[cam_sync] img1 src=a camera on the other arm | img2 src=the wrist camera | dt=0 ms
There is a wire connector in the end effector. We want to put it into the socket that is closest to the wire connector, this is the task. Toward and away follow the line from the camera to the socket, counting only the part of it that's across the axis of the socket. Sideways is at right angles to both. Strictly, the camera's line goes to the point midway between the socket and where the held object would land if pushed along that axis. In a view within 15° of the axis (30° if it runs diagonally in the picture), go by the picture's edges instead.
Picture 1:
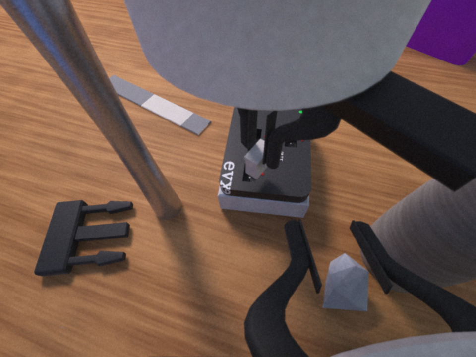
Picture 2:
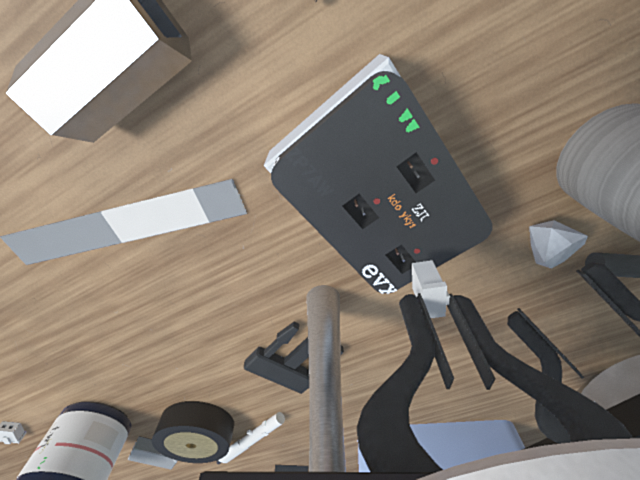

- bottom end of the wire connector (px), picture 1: (257,168)
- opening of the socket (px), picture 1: (250,172)
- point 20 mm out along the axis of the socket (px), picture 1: (250,149)
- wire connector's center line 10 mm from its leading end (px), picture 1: (258,156)
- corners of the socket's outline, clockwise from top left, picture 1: (245,163), (257,164), (255,182), (242,181)
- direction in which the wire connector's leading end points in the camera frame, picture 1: [0.03, 0.52, 0.85]
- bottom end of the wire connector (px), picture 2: (421,274)
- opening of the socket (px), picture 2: (401,259)
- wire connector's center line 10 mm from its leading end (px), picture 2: (430,294)
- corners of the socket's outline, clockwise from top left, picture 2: (384,254), (401,244), (418,264), (401,274)
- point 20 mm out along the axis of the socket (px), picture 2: (415,297)
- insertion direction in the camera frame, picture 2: [-0.01, -0.54, 0.84]
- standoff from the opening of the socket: 8.9 mm
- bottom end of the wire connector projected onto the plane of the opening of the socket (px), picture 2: (415,259)
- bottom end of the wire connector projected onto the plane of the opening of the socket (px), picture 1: (257,177)

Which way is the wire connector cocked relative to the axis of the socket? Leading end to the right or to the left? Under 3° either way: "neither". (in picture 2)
neither

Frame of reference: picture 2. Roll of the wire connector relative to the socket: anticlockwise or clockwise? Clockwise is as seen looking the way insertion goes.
clockwise

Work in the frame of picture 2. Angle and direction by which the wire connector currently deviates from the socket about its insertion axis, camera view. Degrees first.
29° clockwise

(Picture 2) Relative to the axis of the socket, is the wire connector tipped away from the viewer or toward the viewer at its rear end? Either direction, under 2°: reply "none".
none

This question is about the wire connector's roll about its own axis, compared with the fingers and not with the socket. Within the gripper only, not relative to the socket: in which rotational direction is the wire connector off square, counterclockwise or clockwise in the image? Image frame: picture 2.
Counterclockwise

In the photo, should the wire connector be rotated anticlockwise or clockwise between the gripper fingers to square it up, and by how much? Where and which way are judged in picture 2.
It should be rotated 12° clockwise between the fingers.

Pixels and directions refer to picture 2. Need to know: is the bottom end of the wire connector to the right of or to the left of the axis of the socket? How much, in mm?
4.6 mm right

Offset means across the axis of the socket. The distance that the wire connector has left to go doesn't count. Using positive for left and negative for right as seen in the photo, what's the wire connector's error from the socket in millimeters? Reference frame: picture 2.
-4.6 mm

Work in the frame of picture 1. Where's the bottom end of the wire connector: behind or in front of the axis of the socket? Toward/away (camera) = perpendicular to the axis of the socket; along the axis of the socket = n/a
in front

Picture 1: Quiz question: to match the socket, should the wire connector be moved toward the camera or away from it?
Away from it
